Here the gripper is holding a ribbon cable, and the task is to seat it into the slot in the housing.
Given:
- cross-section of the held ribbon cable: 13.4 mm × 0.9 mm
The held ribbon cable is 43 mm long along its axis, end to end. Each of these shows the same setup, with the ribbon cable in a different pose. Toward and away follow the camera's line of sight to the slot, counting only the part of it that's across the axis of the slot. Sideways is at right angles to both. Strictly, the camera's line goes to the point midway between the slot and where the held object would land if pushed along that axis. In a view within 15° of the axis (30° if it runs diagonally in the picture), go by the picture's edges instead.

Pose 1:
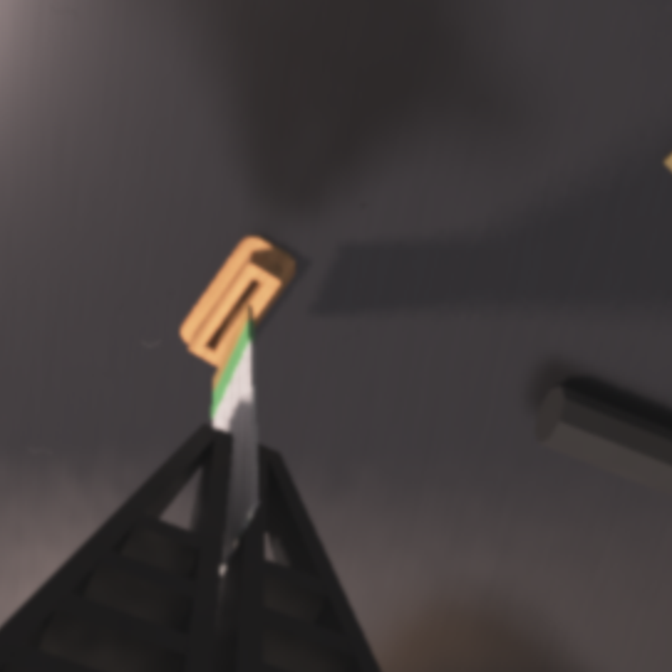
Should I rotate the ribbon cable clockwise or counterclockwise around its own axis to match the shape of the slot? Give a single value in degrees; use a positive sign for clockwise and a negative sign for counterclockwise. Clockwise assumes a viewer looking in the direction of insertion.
+10
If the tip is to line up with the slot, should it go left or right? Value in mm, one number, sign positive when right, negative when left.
-0.8
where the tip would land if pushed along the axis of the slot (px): (241, 306)

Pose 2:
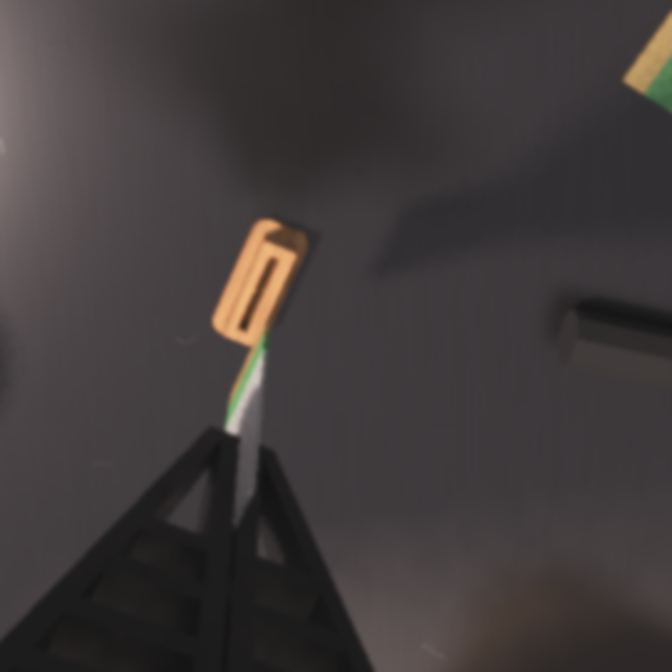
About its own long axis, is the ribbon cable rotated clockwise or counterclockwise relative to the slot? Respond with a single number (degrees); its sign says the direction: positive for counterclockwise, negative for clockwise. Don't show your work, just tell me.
0
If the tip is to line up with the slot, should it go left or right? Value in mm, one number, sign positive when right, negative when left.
0.0
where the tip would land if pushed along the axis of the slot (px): (258, 294)

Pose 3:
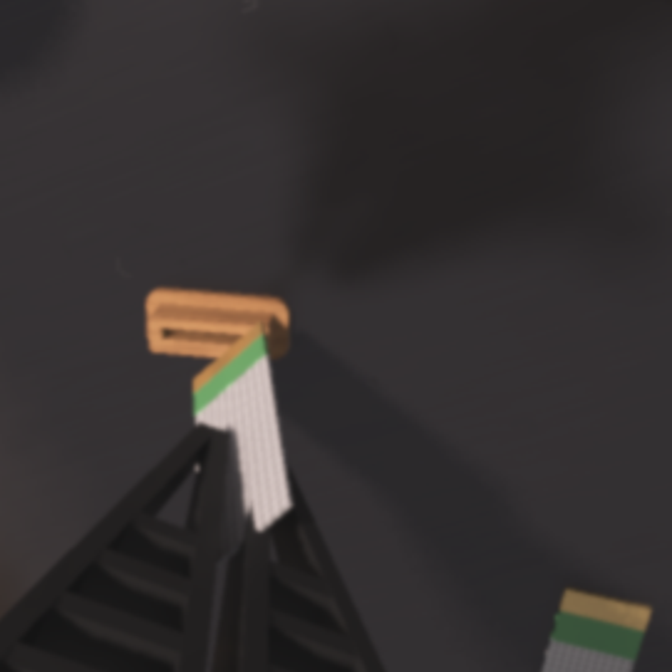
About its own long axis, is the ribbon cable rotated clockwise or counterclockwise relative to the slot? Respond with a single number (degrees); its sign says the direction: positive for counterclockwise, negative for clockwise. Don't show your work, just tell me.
+43
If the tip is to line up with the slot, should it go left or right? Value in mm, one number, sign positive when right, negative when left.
-3.6
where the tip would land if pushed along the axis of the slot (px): (235, 340)

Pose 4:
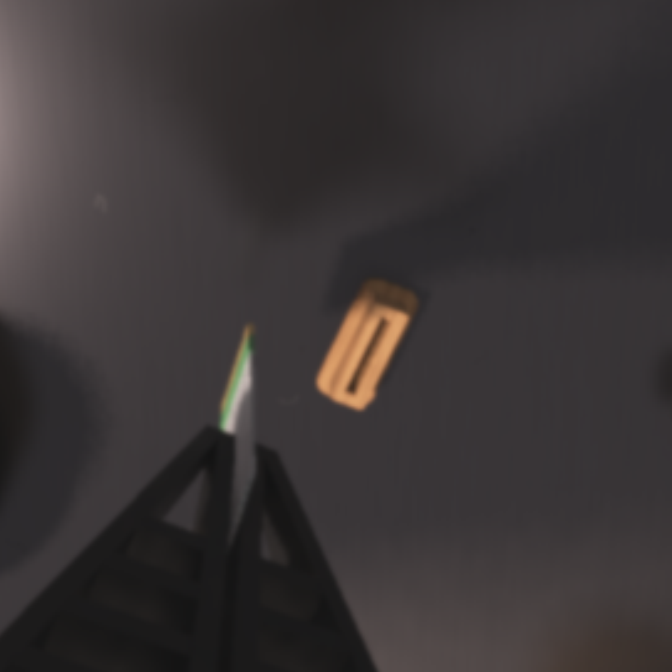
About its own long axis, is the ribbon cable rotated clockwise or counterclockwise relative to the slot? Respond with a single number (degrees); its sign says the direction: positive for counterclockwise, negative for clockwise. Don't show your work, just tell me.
+6
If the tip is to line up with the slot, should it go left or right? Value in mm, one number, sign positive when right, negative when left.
+20.1
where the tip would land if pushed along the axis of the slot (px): (244, 321)
